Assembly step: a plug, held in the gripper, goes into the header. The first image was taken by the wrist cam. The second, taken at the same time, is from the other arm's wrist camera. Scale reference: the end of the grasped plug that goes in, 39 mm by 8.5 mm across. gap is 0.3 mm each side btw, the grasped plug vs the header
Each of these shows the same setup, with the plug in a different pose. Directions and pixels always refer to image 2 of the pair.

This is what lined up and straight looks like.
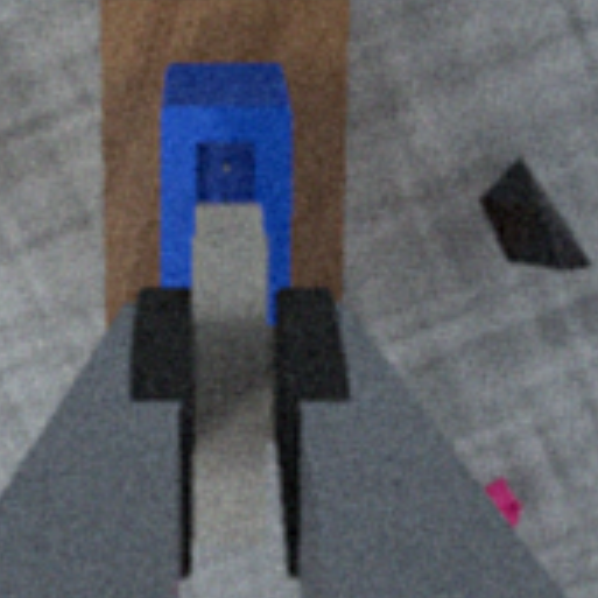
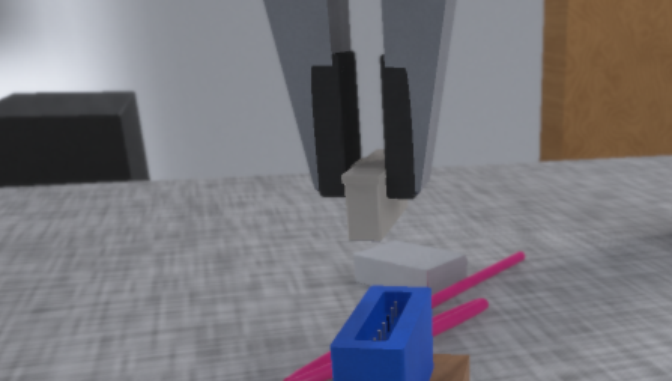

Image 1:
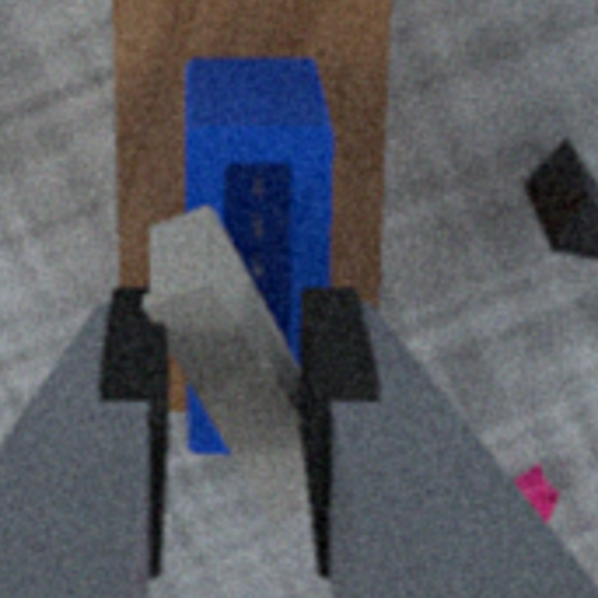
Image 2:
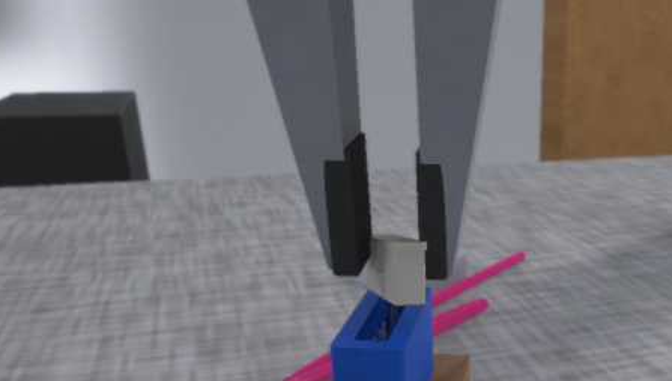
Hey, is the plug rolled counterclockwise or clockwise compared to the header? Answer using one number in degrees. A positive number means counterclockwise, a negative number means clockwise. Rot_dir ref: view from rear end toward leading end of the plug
+24
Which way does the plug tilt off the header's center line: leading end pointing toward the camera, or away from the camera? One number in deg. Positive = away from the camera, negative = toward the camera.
-12
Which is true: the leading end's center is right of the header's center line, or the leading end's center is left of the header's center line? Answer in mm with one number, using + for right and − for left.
+3
